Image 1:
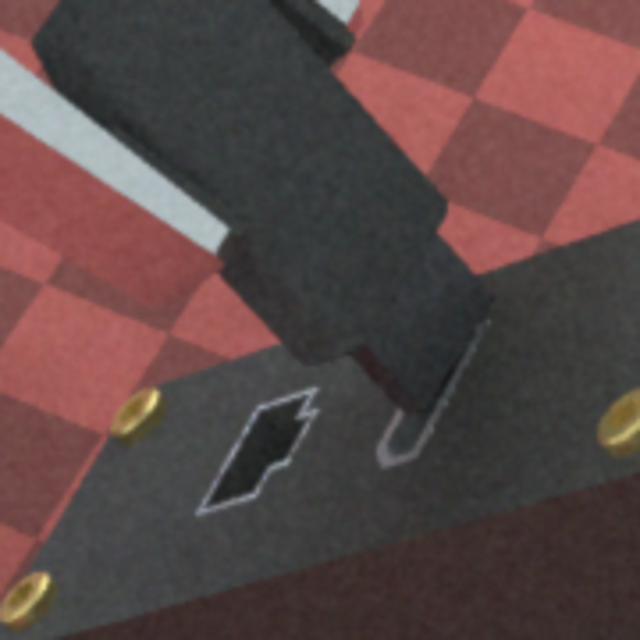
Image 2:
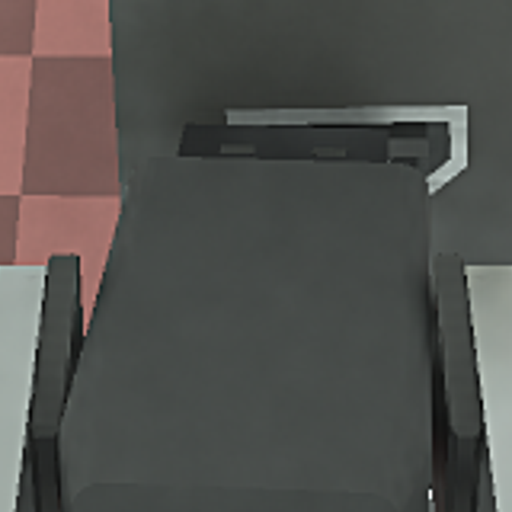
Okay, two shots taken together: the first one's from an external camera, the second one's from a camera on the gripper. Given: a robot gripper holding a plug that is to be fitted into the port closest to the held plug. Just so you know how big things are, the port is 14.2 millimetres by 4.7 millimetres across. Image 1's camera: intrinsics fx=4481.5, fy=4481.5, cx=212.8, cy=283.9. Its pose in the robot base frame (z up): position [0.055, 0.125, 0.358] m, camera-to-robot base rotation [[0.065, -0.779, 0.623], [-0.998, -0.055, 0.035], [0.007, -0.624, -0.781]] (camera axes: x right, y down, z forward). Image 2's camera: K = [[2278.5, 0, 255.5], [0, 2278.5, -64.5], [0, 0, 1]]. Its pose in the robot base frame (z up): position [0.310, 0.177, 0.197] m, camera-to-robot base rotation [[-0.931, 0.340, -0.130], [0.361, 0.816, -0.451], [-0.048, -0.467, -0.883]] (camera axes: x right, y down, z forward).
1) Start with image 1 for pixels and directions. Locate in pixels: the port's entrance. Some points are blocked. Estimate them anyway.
(427, 397)
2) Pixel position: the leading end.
(445, 358)
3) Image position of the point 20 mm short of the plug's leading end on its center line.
(298, 197)
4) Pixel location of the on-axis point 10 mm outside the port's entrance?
(352, 319)
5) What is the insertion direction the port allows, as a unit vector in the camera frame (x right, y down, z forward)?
[0.66, 0.67, 0.34]
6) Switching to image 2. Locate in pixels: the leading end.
(286, 154)
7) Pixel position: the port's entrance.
(347, 154)
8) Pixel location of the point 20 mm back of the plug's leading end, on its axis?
(268, 293)
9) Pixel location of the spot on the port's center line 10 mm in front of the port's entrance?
(348, 218)
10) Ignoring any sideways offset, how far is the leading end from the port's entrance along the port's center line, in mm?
0.4 mm
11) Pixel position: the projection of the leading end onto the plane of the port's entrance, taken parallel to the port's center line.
(286, 152)
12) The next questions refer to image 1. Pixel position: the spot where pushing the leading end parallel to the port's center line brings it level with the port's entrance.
(448, 361)
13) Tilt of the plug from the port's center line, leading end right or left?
Left
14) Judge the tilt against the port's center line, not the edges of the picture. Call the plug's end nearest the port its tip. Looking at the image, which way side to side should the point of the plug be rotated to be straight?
Right
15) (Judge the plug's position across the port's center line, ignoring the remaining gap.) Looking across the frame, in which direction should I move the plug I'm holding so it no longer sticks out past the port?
To the left.
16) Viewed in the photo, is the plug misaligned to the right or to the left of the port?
Right
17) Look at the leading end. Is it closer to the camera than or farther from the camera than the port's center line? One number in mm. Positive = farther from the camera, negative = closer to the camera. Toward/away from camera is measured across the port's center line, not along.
2.4
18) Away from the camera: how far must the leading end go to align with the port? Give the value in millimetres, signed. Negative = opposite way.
-2.4
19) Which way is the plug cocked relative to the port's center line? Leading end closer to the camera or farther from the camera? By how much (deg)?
1° closer
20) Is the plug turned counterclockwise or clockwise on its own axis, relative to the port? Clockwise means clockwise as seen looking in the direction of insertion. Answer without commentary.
Clockwise
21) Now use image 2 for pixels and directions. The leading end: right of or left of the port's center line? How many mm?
4.2 mm left
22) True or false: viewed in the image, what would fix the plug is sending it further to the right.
True
